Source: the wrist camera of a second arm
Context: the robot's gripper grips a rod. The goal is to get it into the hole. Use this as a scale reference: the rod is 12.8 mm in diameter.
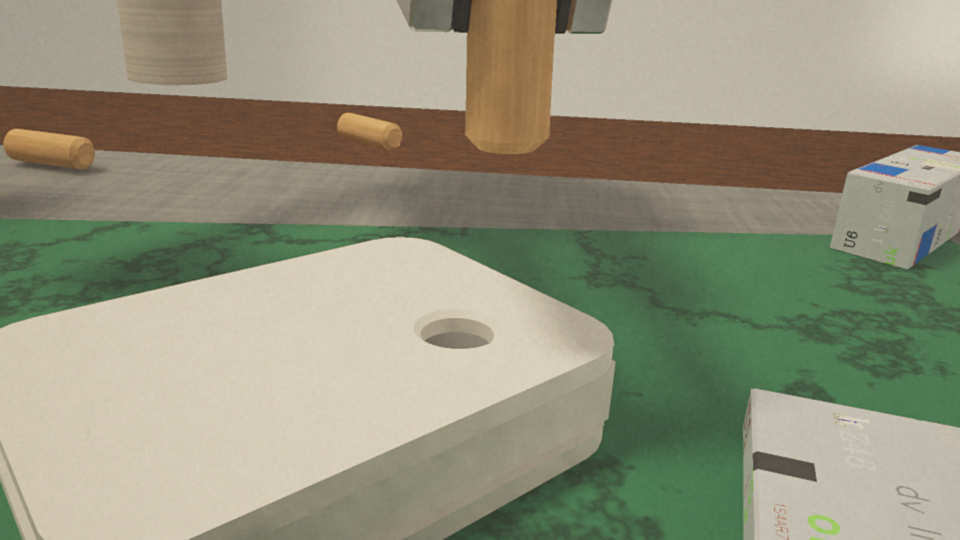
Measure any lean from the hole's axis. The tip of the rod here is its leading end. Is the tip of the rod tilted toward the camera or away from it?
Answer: toward
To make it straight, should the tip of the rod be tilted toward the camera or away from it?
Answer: The tip should be tilted 2° away from the camera.
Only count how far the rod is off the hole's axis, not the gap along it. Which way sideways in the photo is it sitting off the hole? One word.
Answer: right
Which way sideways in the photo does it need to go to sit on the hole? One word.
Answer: left
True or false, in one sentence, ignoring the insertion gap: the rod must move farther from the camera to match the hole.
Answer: True, it must move farther from the camera.
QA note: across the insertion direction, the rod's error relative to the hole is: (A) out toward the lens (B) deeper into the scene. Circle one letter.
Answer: A
